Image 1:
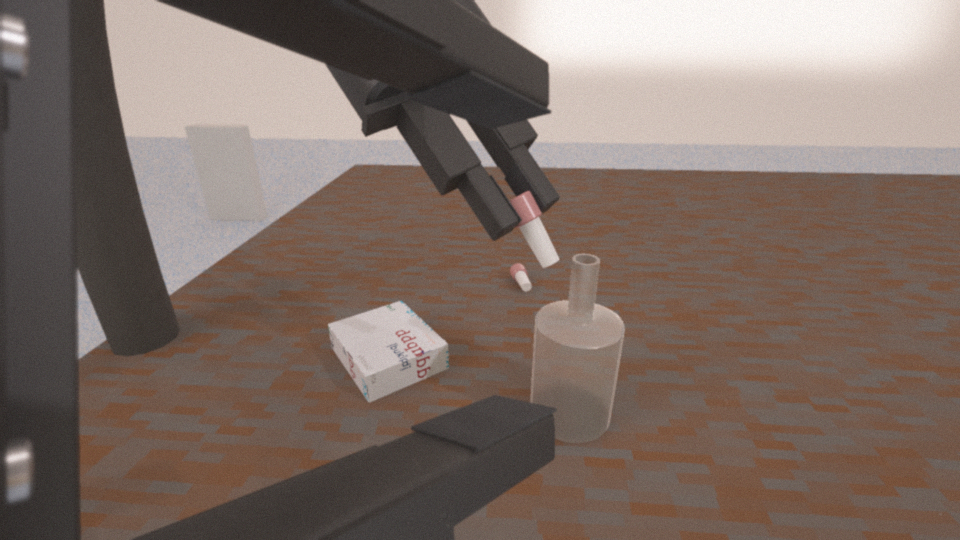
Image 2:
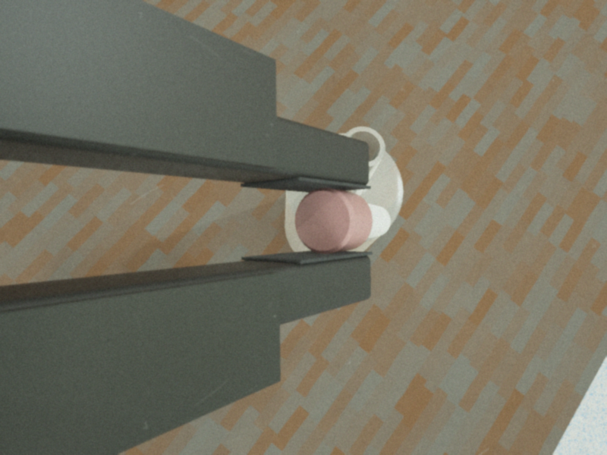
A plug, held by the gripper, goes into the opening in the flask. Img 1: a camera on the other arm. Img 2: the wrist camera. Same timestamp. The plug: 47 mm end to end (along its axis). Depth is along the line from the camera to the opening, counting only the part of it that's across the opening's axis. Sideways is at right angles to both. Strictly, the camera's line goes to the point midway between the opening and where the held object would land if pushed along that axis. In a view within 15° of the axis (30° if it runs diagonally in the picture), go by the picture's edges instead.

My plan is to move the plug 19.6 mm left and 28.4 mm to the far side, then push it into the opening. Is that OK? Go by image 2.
No. Swing the plug's back end 19° right and 29° to the far side, pivoting on its lower end. Then make that move, and push it straight in.
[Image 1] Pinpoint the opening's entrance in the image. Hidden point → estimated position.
(586, 259)
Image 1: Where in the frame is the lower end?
(550, 263)
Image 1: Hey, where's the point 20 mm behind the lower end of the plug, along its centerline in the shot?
(536, 235)
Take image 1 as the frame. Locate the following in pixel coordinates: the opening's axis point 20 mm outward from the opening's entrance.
(589, 231)
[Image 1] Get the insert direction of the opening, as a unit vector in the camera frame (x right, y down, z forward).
[0.00, 0.90, 0.43]
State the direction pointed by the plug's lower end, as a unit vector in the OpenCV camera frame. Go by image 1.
[0.48, 0.87, 0.08]
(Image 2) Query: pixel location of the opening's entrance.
(363, 146)
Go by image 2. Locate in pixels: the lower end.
(375, 221)
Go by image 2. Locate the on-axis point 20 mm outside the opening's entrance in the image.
(373, 123)
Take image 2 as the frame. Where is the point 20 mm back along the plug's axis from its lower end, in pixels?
(356, 221)
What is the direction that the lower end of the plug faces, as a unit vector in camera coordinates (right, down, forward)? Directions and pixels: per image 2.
[0.47, 0.00, 0.88]
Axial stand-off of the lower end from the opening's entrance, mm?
7.1 mm
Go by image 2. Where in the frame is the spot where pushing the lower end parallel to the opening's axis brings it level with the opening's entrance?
(371, 225)
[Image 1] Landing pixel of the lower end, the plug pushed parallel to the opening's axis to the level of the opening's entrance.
(550, 273)
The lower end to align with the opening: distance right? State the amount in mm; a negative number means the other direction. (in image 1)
22.4
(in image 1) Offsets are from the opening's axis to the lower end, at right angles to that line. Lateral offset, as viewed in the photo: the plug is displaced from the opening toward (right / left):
Left
